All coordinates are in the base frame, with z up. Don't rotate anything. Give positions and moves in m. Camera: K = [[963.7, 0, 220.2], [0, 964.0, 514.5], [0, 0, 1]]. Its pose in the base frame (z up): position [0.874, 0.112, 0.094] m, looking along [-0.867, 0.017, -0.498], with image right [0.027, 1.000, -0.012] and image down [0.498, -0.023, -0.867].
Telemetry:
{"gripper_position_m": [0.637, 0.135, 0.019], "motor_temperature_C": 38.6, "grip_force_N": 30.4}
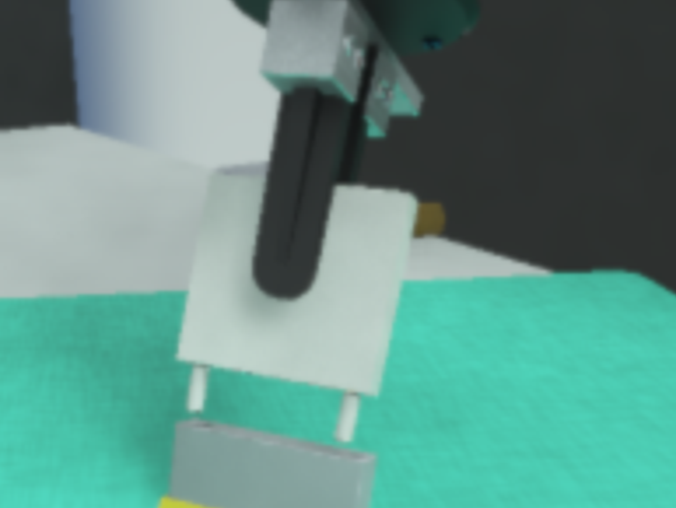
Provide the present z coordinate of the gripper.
0.019
